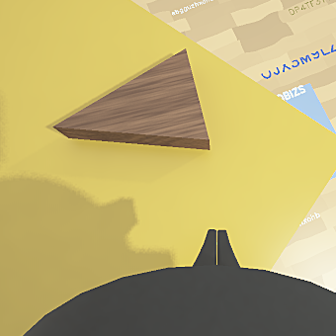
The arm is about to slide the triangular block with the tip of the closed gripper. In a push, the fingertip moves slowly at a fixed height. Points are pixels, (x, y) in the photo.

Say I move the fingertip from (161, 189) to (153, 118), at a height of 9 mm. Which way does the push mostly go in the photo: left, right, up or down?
up

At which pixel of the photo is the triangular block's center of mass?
(153, 111)

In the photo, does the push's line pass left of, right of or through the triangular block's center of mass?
Through it

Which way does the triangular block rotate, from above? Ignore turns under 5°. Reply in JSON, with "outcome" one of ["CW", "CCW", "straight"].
{"outcome": "straight"}
